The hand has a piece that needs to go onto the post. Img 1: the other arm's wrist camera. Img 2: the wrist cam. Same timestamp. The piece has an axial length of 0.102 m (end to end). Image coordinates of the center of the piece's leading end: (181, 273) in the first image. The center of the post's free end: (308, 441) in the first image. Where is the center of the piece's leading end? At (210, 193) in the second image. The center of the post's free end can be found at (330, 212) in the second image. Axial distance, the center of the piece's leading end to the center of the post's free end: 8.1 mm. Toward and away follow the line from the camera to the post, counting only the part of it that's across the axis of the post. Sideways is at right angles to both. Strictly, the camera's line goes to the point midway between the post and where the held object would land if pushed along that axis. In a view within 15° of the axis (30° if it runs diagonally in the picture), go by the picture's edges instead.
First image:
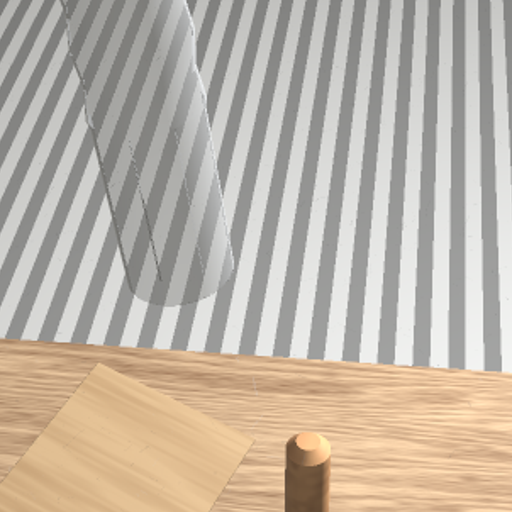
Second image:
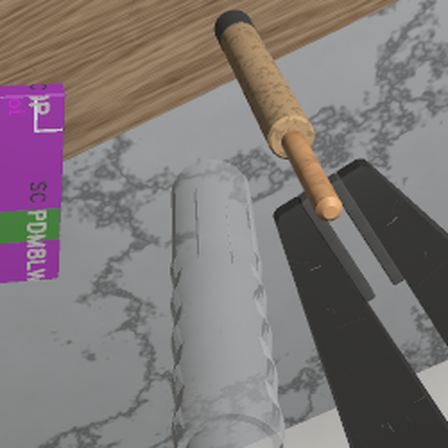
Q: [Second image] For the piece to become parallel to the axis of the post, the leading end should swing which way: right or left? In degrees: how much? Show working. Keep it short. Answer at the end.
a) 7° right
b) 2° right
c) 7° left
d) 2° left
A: Leading end at (210, 193)
50 mm back along its center line: (225, 389)
If it were straight, that would be at (268, 370)
The difference has a component of 47.8 px left
At about 7.79 px/mm, that's 47.8 / 7.79 = 6.1 mm
Its tail end leans asin(6.1 / 50) = 7° that way, so its leading end points right
So: c

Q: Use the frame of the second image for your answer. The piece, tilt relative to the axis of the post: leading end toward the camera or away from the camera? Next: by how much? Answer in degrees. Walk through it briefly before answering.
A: Leading end at (210, 193)
50 mm back along its center line: (225, 389)
If it were straight, that would be at (268, 370)
The difference has a component of 3.0 px away from the camera
At about 6.36 px/mm, that's 3.0 / 6.36 = 0.5 mm
Its tail end leans asin(0.5 / 50) = 1° that way, so its leading end points toward the camera
So: toward, 1°

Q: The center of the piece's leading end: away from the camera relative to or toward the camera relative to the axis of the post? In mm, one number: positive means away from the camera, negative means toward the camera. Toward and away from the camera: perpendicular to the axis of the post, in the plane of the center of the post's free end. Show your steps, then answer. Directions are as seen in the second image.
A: The second image: leading end at (210, 193), post at (330, 212)
The first image: leading end at (181, 273), post at (308, 441)
Let g be the gap along the axis, d the offset away from the second image's camera, and s the offset to the right in the second image
s ≈ -18.0 mm
In the second image it looks -12.1 mm out along the axis: 0.52 g + 0.85 d + 0.07 s = -12.1
In the first image it looks 19.5 mm out along the axis: 0.7 g - 0.71 d - 0.07 s = 19.5
Solving: g = 8.1 mm, d = -17.7 mm
So: -17.7
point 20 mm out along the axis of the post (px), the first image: (310, 296)
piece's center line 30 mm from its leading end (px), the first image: (134, 53)
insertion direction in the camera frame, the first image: [0.02, 0.87, 0.50]
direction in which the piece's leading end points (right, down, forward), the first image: [0.14, 0.86, 0.48]
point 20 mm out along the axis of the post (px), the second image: (360, 269)
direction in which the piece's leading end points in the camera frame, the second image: [-0.01, -0.45, 0.89]
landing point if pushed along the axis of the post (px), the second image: (203, 172)
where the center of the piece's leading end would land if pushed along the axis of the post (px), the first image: (184, 325)
